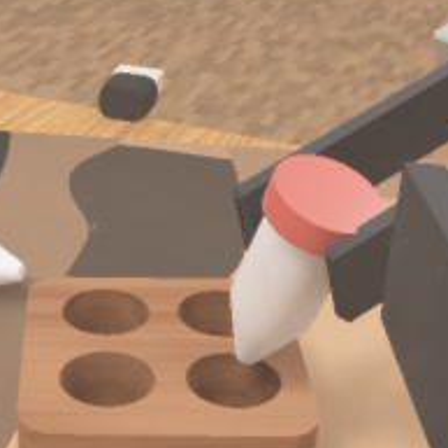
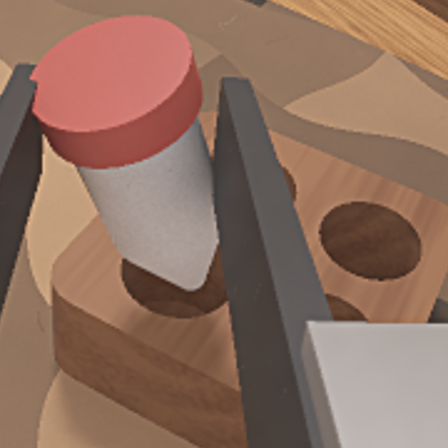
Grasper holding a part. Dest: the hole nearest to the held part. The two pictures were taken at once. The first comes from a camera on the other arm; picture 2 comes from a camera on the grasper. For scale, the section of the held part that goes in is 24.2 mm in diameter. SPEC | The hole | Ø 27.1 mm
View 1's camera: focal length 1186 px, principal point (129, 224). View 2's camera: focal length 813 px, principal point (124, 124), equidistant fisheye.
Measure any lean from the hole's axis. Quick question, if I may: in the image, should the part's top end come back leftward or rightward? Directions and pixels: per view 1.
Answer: It should come back 16° leftward.
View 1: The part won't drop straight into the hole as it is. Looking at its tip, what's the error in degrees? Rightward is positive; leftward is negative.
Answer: -16°
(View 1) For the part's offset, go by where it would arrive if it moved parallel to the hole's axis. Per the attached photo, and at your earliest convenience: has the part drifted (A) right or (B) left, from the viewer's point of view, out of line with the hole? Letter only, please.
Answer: A
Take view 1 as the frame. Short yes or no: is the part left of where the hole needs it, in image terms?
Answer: No
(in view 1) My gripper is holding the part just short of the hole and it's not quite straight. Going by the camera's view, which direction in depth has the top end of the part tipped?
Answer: Toward the camera
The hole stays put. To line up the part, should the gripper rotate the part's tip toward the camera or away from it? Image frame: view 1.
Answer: Rotate the tip 12° toward the camera.
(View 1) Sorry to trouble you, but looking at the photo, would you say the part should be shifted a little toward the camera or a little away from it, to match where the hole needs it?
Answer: toward
